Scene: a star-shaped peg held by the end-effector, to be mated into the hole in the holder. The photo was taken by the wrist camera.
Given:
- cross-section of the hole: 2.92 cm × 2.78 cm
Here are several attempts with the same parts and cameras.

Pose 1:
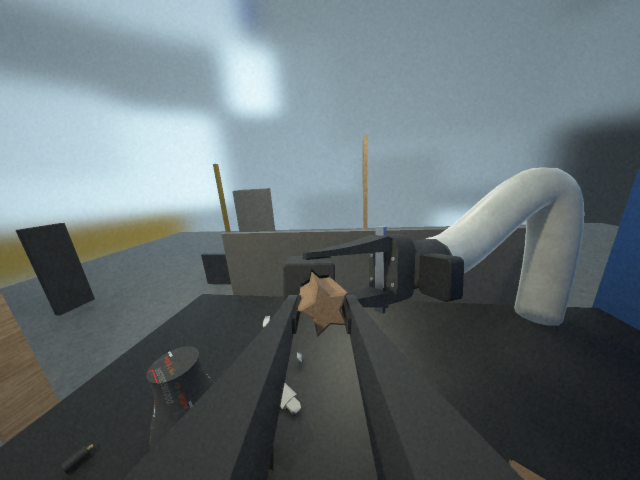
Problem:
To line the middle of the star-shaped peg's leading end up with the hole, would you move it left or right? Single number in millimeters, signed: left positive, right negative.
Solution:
0.0
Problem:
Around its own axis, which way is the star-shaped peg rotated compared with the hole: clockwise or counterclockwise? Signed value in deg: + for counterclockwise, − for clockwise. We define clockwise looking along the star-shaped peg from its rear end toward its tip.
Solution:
0
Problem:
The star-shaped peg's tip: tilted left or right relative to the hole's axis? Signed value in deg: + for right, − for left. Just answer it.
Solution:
-3
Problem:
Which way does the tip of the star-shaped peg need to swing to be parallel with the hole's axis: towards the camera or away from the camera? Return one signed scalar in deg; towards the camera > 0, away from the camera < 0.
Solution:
8
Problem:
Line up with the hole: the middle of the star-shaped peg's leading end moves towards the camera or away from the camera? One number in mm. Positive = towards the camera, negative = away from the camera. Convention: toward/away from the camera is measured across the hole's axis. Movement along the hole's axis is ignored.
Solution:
-0.2

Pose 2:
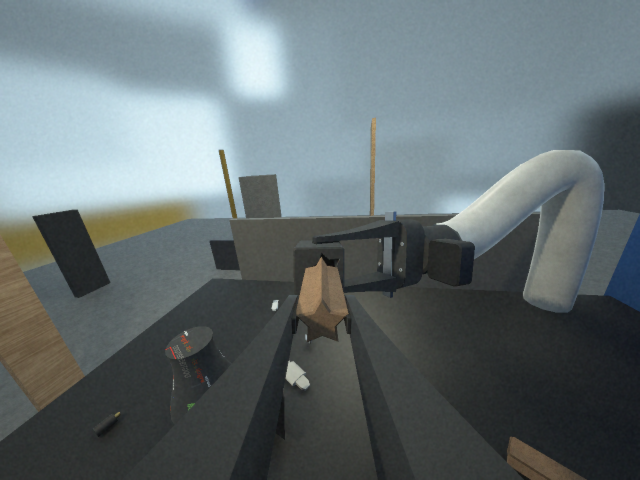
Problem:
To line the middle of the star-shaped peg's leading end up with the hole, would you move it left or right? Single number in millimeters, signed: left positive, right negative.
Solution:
-4.8
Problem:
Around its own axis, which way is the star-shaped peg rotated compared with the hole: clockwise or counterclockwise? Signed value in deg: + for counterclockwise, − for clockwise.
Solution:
-17
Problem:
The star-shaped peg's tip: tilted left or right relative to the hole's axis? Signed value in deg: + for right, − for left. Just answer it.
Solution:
0
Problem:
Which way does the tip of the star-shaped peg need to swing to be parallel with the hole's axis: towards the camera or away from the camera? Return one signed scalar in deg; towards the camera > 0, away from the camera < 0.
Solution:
-3

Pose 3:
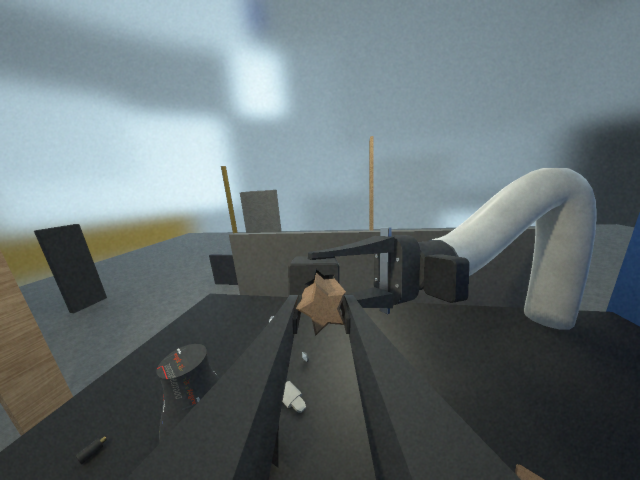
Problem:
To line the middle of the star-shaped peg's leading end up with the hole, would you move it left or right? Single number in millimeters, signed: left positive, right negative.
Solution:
0.0
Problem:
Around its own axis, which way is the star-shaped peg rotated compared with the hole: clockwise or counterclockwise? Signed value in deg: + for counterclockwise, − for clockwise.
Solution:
0
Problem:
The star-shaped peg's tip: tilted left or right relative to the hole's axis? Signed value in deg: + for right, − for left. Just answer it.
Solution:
-1
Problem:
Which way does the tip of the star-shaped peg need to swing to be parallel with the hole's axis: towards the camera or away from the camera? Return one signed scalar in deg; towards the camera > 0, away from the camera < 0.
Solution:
9
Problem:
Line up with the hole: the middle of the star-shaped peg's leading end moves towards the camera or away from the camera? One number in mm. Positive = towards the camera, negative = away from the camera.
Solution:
0.2

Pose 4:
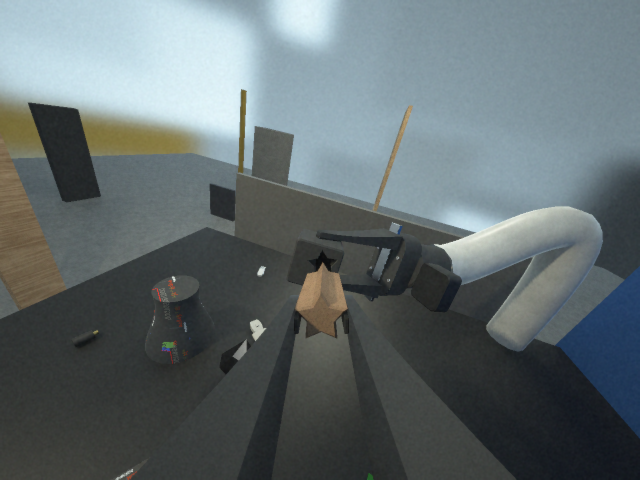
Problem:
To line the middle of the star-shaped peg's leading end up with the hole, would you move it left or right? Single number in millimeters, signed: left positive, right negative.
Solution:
1.0
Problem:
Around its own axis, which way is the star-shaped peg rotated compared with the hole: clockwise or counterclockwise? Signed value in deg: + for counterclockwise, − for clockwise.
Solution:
-1
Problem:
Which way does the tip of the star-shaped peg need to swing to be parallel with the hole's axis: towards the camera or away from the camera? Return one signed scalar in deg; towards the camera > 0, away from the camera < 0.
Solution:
10
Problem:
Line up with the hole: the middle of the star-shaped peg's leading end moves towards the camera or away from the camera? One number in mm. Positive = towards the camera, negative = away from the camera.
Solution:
3.2

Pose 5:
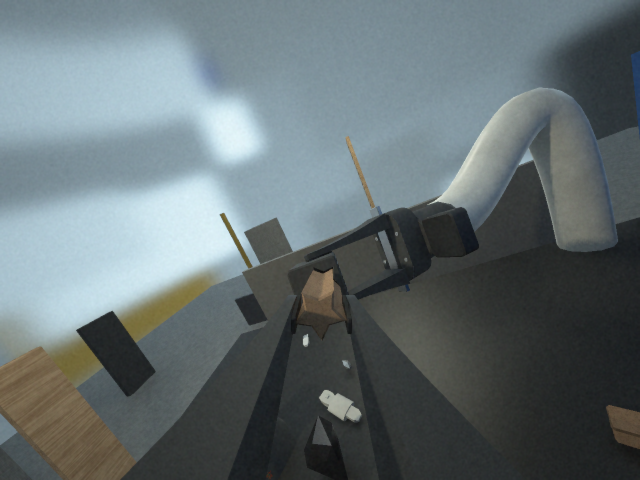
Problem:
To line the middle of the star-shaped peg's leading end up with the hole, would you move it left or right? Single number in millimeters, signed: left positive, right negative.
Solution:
0.2
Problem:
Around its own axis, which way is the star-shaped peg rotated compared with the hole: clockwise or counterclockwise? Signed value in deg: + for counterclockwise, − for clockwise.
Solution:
3
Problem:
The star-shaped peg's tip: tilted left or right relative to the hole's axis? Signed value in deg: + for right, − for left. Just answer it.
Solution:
0
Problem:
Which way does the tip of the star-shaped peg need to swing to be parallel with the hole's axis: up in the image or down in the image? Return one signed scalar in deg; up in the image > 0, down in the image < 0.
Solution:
0
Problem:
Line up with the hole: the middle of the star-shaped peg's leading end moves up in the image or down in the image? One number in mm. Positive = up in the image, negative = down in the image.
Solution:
-0.1

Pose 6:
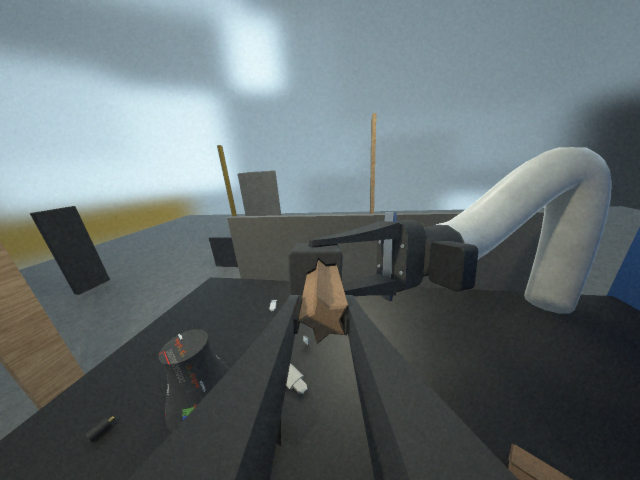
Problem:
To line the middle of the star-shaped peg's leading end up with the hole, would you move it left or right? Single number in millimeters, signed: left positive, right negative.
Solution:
0.0
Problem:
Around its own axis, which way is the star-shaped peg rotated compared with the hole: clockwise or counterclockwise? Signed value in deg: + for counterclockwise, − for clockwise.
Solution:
0
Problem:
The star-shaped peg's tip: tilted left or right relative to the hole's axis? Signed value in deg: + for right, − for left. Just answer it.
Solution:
0
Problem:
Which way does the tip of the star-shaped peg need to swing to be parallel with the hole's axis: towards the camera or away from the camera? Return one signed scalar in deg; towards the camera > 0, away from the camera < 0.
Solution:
0
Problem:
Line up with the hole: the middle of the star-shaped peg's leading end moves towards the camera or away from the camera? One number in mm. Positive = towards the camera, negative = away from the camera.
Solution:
0.0

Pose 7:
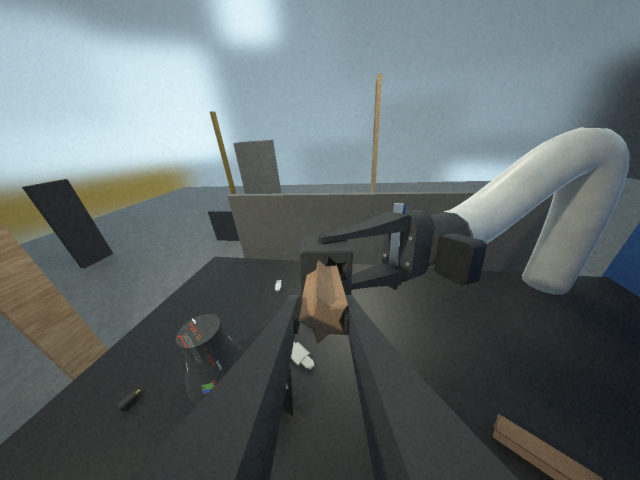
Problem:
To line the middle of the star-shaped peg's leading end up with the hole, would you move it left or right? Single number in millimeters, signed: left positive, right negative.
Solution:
-9.9
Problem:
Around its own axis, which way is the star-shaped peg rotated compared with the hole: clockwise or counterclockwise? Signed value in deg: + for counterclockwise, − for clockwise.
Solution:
0
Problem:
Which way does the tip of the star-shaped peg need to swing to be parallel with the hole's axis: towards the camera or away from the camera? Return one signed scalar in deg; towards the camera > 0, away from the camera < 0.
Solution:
8
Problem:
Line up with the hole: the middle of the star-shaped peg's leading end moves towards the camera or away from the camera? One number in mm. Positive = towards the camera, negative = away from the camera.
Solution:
-1.6

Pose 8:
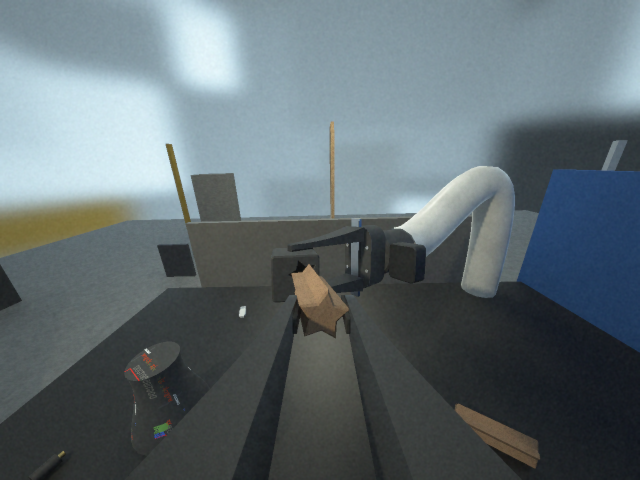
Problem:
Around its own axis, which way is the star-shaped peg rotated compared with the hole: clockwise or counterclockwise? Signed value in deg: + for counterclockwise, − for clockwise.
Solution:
-28
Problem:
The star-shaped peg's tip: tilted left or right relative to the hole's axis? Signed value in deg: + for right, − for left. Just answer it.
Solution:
-2
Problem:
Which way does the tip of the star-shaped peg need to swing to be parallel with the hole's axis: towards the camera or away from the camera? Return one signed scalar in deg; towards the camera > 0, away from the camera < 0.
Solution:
4
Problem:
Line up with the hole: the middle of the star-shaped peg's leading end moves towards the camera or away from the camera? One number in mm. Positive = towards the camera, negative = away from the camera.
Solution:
-3.1
